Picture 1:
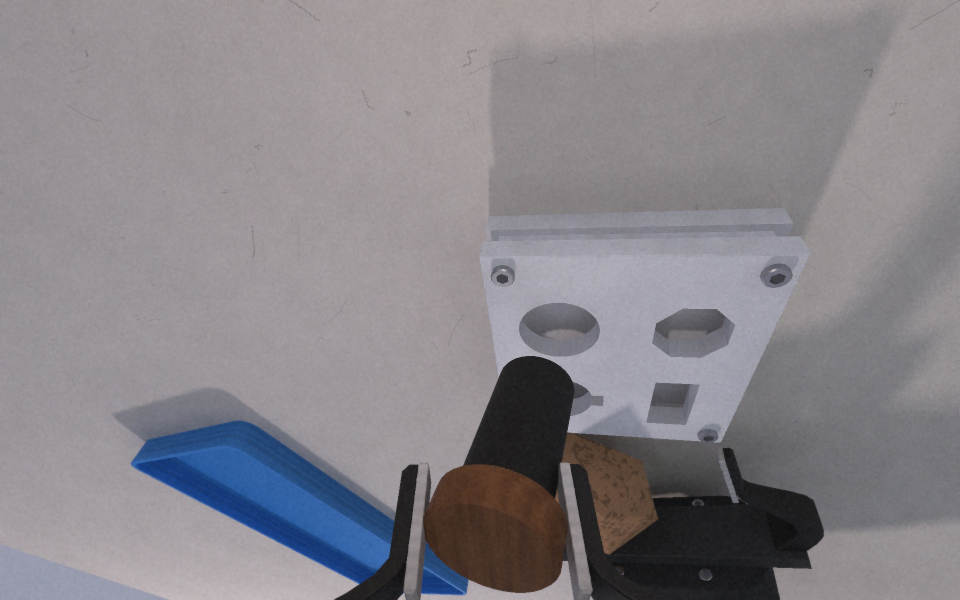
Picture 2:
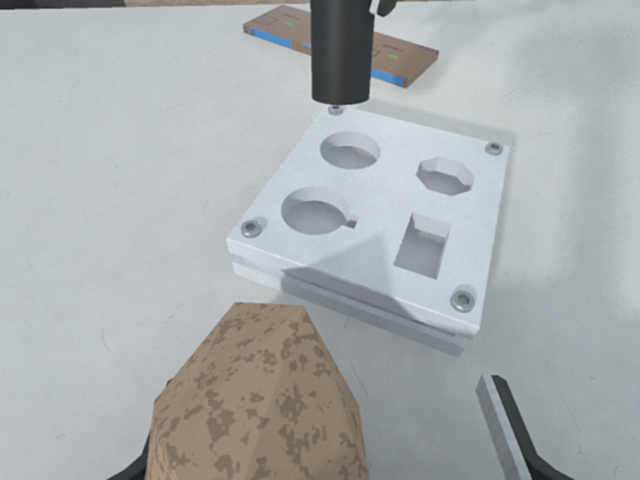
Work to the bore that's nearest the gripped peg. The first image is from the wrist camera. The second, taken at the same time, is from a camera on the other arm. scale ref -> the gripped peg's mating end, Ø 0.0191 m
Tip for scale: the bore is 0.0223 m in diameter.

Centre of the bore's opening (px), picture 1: [558, 331]
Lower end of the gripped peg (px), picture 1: [536, 386]
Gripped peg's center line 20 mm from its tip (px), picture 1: [518, 446]
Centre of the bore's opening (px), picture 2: [350, 149]
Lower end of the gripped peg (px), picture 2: [340, 96]
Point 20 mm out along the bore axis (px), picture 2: [355, 99]
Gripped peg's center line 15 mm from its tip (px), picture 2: [341, 46]
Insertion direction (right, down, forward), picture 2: [-0.02, 0.64, 0.77]
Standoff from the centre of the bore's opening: 19 mm
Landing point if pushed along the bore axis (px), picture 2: [337, 145]
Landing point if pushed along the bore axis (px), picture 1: [540, 329]
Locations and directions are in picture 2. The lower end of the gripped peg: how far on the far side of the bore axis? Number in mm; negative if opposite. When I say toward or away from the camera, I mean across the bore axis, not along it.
2
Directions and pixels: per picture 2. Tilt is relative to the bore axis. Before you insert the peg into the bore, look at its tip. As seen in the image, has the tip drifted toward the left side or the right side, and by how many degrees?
The right side, 3 degrees
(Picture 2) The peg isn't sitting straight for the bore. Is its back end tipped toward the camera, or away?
Away
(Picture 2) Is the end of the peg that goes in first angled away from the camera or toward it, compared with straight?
toward
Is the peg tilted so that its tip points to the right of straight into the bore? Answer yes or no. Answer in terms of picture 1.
yes
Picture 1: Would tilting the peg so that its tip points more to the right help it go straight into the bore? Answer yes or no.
no
